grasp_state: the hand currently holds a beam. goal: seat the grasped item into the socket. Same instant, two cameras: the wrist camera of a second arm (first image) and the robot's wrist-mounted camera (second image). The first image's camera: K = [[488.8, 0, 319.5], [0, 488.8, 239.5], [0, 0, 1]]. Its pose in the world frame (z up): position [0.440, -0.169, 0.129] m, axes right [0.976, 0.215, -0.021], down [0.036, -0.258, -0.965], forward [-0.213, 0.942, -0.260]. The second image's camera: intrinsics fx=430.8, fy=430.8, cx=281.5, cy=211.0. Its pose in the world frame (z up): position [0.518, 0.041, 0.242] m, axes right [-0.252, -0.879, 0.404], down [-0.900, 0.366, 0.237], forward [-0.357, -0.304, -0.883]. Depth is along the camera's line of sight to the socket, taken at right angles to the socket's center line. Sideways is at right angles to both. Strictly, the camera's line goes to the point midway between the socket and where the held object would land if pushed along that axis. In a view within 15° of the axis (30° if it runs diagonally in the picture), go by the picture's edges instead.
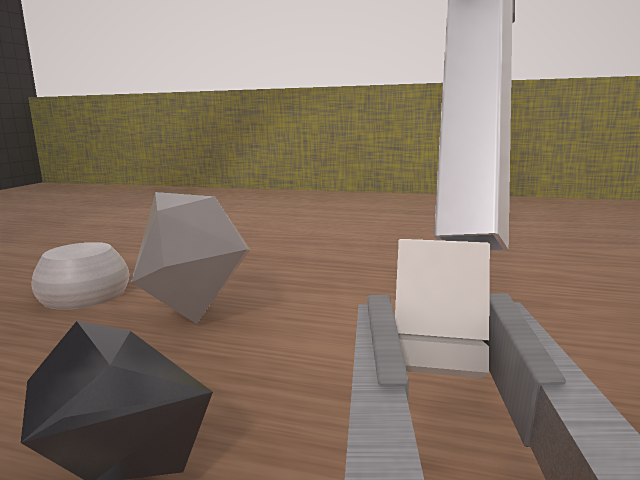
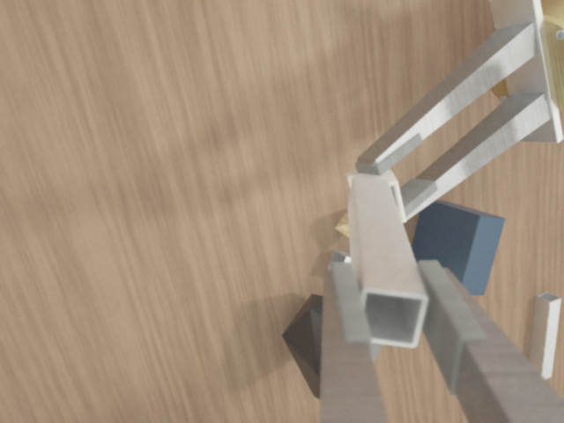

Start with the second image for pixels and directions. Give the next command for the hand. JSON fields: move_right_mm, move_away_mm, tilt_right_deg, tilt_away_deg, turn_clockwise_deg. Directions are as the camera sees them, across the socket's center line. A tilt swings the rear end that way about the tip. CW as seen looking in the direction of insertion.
{"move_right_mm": 2.6, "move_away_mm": 8.1, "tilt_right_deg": 3, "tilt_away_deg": 2, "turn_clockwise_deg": -21}
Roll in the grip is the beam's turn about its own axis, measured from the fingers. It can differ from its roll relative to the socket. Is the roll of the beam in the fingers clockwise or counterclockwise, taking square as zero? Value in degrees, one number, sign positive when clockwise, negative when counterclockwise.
6
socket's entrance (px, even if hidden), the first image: [440, 249]
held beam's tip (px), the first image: [471, 243]
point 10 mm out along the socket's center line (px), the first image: [441, 209]
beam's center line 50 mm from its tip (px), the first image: [478, 68]
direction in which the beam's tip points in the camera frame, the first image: [-0.12, 0.96, -0.27]
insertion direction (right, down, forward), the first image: [-0.08, 0.97, -0.21]
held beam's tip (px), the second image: [367, 195]
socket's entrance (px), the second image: [379, 207]
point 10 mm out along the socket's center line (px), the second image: [383, 216]
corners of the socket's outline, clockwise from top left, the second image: [357, 195], [393, 186], [400, 219], [365, 227]
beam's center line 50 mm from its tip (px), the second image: [377, 249]
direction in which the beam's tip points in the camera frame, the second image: [0.12, -0.37, 0.92]
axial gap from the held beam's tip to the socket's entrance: 2.7 mm
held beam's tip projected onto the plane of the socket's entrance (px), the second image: [366, 193]
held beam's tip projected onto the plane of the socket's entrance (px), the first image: [471, 253]
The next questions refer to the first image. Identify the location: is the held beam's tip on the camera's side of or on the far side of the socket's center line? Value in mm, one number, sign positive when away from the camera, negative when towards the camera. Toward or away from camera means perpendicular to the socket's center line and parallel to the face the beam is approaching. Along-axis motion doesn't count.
4.3
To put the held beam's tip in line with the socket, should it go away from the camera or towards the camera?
towards
